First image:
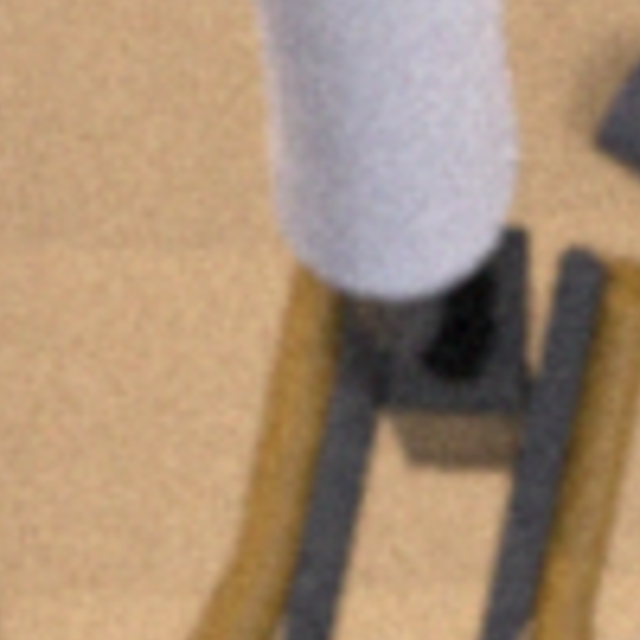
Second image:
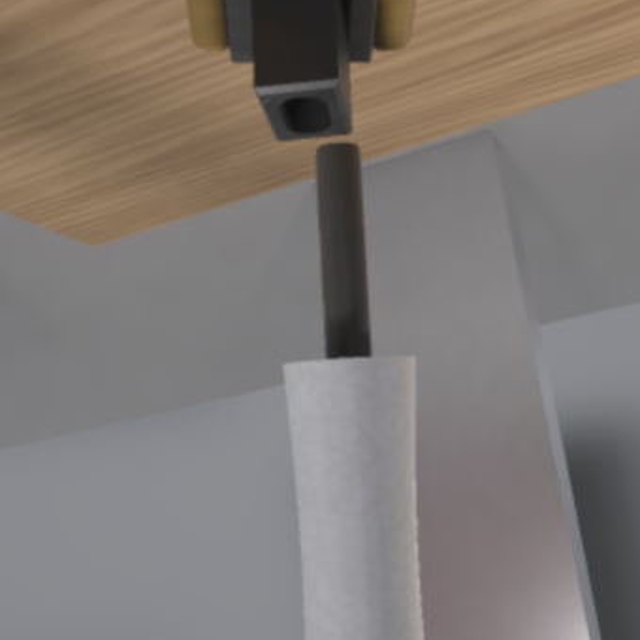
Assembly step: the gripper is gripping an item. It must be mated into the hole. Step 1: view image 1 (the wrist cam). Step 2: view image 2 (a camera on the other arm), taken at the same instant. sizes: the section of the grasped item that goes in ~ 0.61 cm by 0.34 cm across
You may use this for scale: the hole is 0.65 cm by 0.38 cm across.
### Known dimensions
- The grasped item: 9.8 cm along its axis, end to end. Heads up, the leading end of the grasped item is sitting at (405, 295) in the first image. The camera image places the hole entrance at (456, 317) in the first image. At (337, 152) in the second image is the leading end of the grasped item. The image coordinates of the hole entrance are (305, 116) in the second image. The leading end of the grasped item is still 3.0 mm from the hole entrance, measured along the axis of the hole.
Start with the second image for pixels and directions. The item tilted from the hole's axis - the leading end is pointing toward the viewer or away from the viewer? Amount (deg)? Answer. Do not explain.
Toward, 10 degrees
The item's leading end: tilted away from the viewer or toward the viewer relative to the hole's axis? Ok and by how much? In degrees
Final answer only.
Toward, 10 degrees
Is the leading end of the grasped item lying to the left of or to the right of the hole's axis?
Right
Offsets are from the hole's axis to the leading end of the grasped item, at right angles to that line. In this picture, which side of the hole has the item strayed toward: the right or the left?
It has strayed toward the right.
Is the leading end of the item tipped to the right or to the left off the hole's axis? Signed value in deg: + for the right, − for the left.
-1
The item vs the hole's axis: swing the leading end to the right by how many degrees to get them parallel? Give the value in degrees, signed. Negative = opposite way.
1
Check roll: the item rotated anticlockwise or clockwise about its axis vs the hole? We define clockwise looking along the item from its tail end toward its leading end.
Clockwise
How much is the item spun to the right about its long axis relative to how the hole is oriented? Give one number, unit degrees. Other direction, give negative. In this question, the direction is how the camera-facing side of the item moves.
10
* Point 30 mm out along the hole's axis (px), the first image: (432, 199)
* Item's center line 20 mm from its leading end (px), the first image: (391, 134)
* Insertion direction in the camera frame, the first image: [0.07, 0.09, 0.99]
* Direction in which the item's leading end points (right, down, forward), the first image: [0.05, 0.27, 0.96]
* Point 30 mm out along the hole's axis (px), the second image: (319, 506)
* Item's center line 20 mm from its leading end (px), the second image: (351, 412)
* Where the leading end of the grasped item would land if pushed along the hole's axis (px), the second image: (335, 115)
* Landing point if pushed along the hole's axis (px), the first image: (408, 305)
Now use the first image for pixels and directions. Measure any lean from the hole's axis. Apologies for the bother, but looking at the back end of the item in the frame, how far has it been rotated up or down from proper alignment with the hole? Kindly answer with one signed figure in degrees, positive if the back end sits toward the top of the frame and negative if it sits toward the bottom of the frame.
+10°
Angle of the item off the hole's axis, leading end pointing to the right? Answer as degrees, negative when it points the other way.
-1
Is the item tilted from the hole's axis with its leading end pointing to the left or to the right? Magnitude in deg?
Left, 1 degree
